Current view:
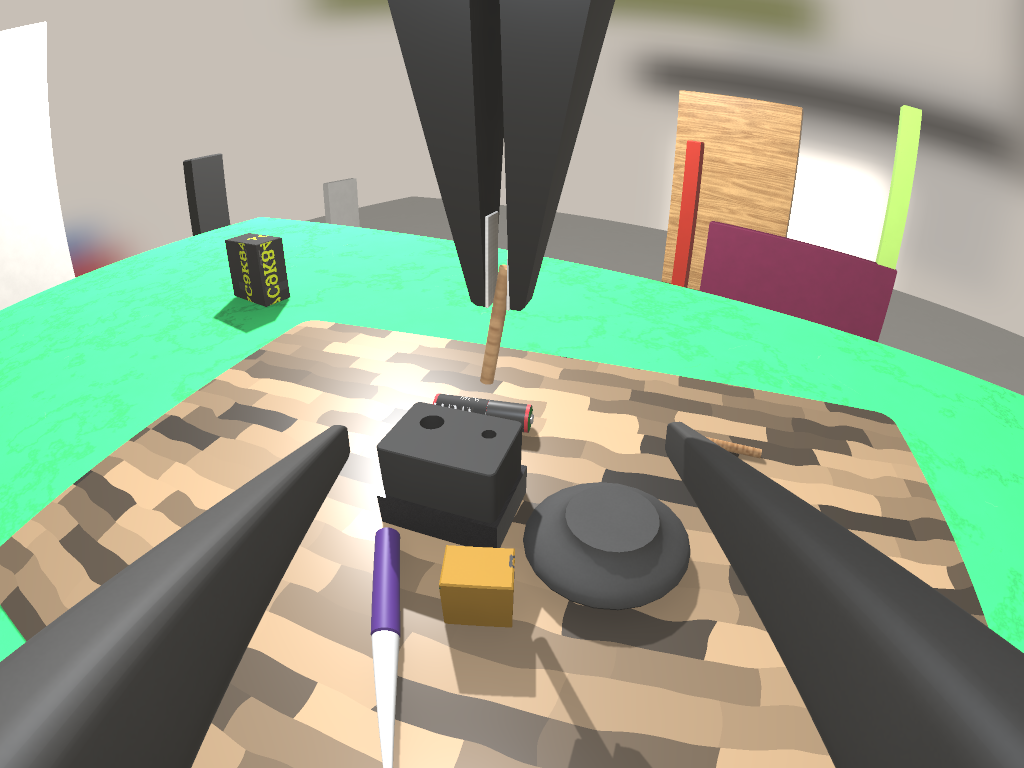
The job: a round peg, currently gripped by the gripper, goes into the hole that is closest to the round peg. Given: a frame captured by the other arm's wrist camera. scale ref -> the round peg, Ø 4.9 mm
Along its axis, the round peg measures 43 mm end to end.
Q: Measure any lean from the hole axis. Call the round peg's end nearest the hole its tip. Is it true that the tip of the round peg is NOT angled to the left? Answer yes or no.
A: no

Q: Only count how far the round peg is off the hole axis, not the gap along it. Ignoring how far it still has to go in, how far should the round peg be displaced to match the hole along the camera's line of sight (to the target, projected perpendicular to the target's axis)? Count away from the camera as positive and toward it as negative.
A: -2.2 mm

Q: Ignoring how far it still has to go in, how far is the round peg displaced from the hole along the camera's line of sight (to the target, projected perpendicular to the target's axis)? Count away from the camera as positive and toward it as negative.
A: +2.2 mm

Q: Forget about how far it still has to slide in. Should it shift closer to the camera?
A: Yes

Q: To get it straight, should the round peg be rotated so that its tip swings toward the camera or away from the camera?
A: Toward the camera

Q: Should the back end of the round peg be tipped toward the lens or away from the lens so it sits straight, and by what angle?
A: Away from the lens, 4°
